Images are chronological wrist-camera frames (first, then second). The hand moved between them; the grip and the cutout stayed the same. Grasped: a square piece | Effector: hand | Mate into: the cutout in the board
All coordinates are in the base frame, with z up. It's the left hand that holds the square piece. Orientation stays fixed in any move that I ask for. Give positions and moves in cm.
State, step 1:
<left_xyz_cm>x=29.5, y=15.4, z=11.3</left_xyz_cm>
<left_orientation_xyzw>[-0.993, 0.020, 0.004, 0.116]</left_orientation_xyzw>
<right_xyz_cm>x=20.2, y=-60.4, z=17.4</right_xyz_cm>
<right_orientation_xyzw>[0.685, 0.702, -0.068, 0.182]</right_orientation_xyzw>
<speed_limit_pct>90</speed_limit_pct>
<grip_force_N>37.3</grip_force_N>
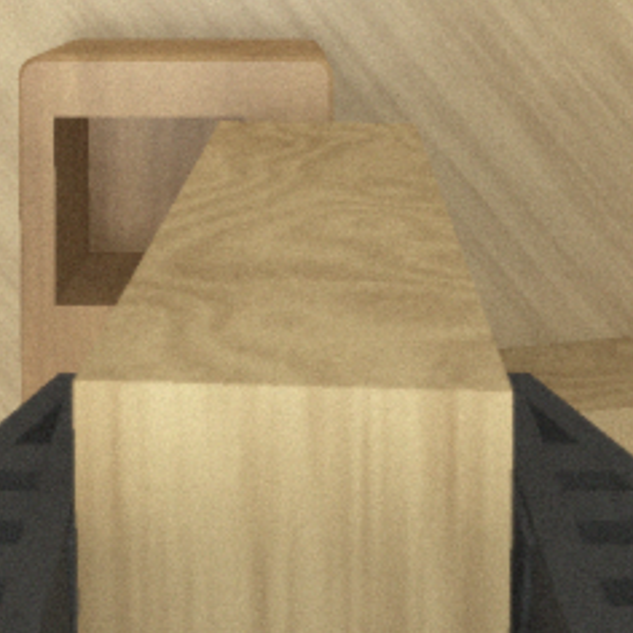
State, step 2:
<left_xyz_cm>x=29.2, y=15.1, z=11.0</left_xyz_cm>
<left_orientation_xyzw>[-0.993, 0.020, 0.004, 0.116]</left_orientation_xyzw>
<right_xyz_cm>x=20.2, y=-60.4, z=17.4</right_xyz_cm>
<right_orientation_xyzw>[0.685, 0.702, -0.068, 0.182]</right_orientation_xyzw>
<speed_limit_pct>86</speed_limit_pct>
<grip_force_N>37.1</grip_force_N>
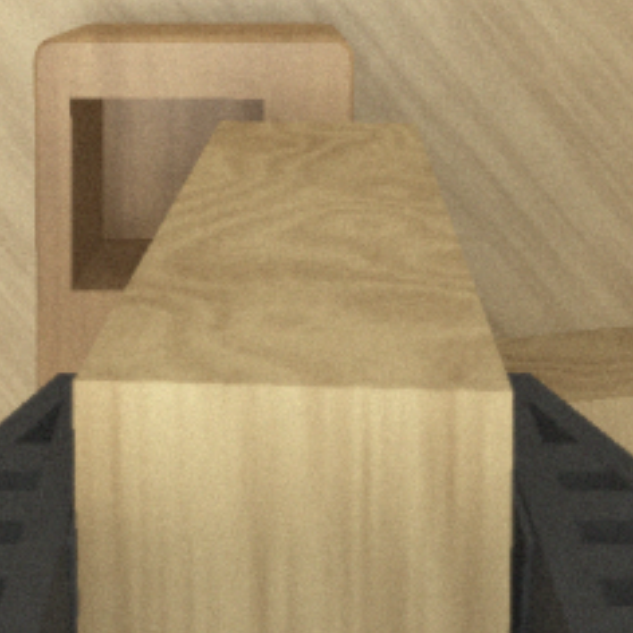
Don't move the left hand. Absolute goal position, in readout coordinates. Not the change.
x=29.2, y=15.1, z=11.0
